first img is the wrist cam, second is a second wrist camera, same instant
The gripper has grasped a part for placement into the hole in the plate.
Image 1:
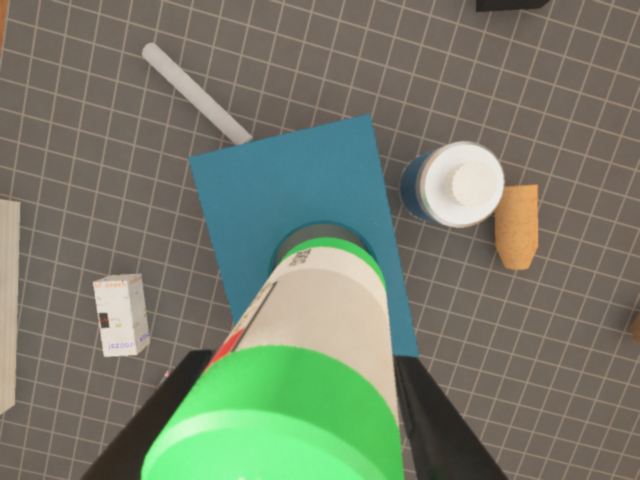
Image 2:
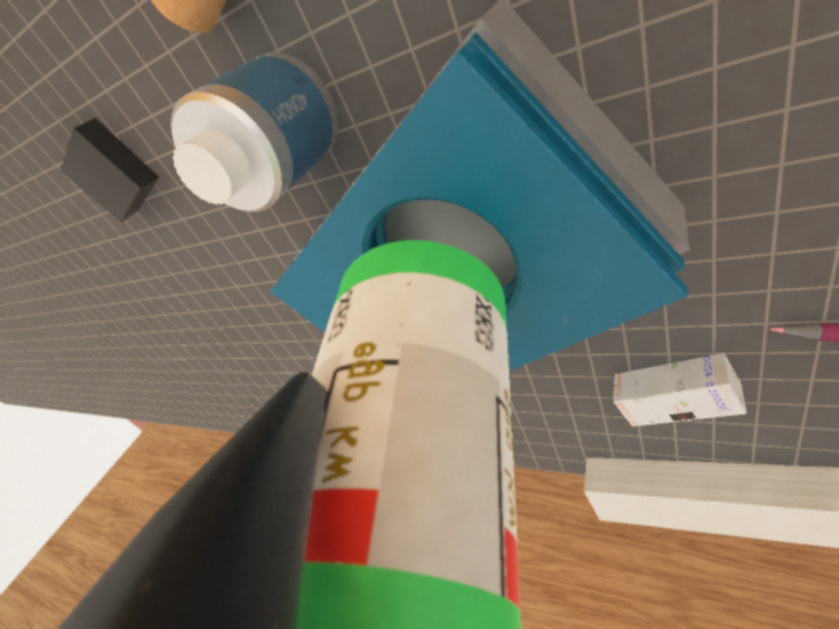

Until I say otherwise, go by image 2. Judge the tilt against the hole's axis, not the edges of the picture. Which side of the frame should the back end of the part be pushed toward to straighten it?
Left

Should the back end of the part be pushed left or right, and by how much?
Left, 14°

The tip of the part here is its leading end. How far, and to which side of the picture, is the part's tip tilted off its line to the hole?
14° to the left

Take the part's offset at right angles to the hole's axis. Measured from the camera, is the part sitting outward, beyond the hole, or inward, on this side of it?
Inward

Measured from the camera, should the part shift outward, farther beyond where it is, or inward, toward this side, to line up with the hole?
Outward

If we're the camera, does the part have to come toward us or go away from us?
away from us
